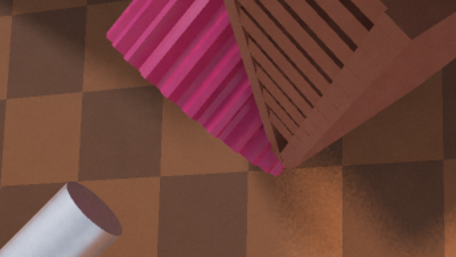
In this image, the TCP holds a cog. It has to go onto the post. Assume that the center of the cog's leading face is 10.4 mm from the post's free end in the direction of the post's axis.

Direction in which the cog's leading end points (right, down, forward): [-0.65, 0.76, 0.08]
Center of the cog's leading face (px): [194, 105]
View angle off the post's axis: 72°
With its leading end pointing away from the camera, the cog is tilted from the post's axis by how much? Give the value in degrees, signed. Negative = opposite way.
-3
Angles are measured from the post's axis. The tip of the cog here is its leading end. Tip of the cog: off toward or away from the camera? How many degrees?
Toward, 3°
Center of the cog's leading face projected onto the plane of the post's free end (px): [120, 178]
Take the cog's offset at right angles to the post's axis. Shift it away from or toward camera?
Toward
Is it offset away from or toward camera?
Away
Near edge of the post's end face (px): [86, 216]
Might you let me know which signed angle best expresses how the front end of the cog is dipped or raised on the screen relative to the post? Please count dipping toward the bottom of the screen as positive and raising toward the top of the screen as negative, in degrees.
+6°
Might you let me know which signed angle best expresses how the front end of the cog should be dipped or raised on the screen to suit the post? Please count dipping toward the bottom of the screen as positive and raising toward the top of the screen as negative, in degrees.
-6°
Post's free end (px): [94, 208]
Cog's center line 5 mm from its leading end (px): [227, 65]
